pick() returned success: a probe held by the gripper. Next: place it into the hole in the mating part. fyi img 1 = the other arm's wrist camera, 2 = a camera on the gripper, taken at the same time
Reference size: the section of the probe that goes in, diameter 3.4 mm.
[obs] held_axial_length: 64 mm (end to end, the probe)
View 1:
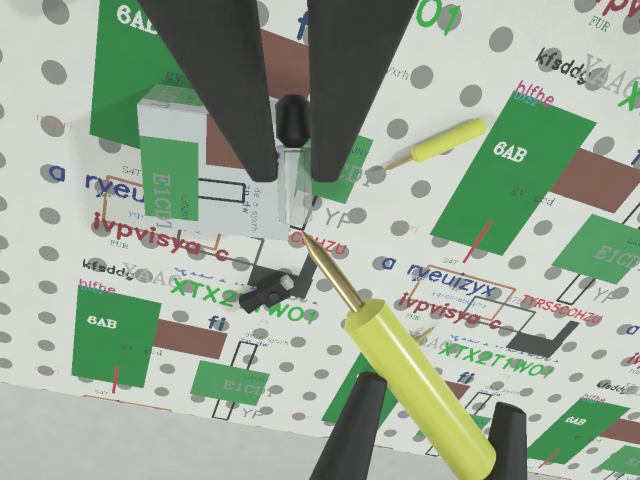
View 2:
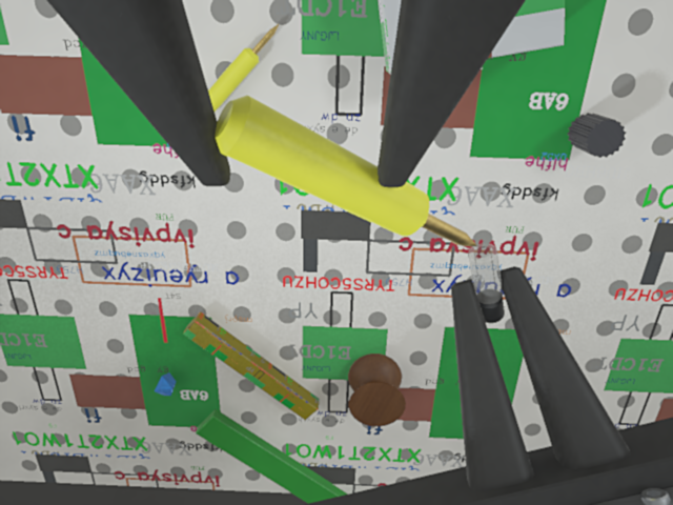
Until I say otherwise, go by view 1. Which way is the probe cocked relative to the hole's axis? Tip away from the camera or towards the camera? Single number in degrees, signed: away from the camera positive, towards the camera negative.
13
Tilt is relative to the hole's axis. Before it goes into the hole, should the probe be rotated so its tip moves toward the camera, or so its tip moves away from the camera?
It should be rotated so its tip moves toward the camera.
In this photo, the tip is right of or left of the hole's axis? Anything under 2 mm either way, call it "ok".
ok
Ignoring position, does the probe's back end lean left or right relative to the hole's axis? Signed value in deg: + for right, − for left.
36
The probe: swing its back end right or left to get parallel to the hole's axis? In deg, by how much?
left, 36°
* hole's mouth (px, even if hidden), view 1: (295, 221)
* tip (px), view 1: (301, 231)
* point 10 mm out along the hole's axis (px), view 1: (296, 267)
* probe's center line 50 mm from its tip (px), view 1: (442, 418)
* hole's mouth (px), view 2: (482, 252)
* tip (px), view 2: (475, 245)
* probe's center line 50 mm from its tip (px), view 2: (297, 156)
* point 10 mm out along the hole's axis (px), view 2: (477, 219)
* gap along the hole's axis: 2.3 mm
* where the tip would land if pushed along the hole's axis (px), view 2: (476, 252)
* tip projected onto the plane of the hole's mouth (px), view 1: (301, 220)
